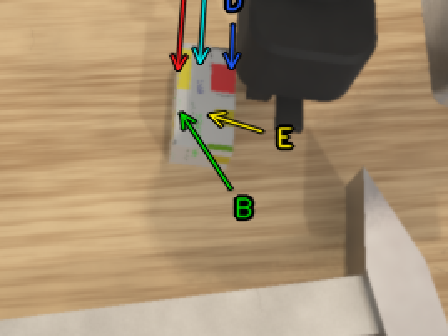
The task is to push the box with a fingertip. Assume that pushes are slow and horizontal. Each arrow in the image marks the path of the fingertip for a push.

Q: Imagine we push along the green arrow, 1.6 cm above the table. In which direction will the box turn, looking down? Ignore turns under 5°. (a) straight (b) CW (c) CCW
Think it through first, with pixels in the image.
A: The push goes from [230, 188] to [181, 114].
In the image, it goes mostly up.
The center of mass is at [202, 105].
The push's line passes left of the center of mass.
Pushing up, left of the center of mass, turns it clockwise.
Answer: b
